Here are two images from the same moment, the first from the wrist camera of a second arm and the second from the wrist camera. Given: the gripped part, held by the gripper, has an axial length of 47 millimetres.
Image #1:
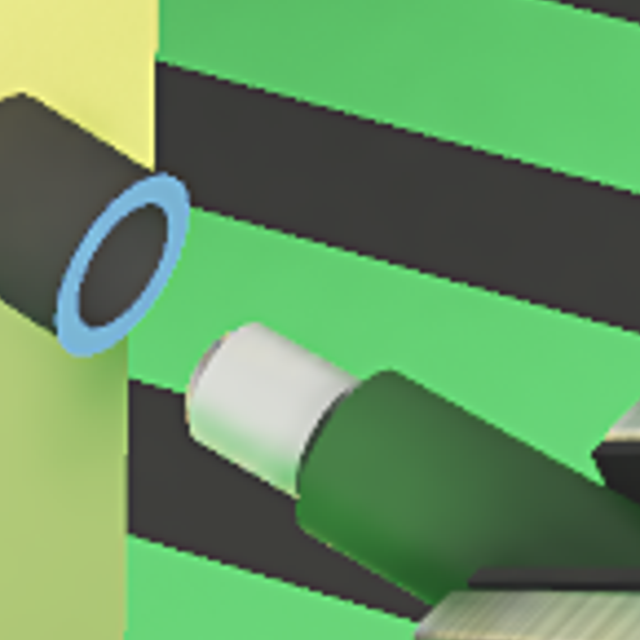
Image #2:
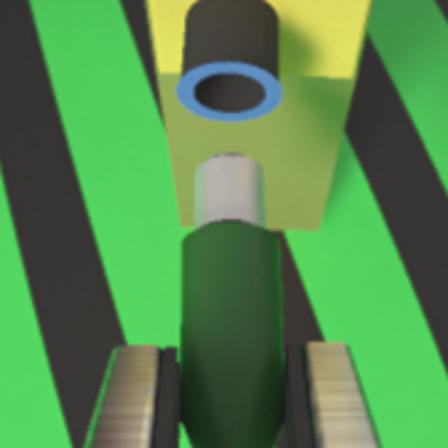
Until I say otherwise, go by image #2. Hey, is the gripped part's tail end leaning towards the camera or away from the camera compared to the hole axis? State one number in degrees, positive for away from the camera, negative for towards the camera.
-2

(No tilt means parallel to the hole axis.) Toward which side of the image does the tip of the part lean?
Left

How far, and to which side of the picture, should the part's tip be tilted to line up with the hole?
2° to the right

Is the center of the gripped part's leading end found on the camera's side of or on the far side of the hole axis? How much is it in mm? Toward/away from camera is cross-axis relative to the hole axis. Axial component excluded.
6 mm to the far side
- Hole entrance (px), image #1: [123, 266]
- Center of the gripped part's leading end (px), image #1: [214, 374]
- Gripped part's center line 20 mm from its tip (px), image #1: [412, 486]
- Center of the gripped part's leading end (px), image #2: [229, 165]
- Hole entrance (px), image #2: [229, 93]
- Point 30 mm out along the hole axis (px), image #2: [222, 270]
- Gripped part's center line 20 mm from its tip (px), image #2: [230, 281]
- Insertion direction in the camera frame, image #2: [0.03, -0.98, 0.20]
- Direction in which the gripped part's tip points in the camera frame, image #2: [-0.01, -0.97, 0.23]
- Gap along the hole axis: 10 mm
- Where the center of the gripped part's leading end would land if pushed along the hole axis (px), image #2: [231, 114]
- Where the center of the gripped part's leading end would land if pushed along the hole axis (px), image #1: [124, 316]

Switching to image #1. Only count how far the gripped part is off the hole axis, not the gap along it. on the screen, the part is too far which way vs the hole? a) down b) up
a

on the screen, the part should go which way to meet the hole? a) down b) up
b
